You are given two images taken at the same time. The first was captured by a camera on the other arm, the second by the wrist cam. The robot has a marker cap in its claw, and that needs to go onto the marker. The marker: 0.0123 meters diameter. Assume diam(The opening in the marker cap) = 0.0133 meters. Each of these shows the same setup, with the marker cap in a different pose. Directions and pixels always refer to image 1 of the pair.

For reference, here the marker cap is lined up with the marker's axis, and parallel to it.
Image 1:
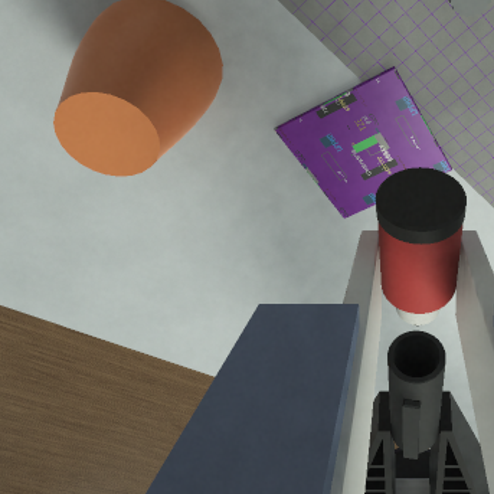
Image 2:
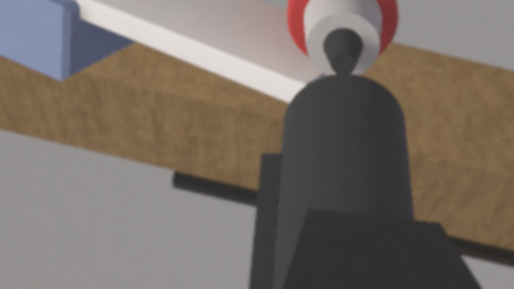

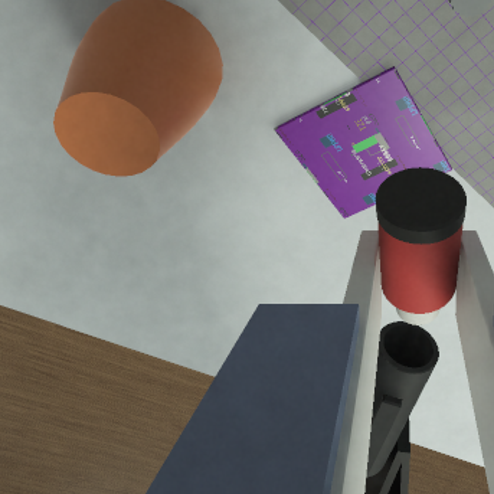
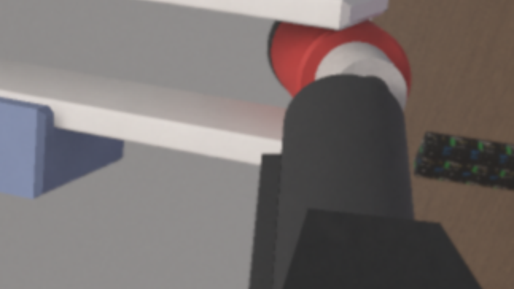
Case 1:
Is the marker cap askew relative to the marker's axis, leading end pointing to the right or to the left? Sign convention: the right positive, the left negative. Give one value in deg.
16
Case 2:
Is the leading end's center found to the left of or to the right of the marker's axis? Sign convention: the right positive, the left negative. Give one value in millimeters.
-2
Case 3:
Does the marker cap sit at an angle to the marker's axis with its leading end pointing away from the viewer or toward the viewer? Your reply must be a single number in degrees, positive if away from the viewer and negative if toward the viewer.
10
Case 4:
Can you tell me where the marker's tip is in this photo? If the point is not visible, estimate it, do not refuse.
(417, 319)
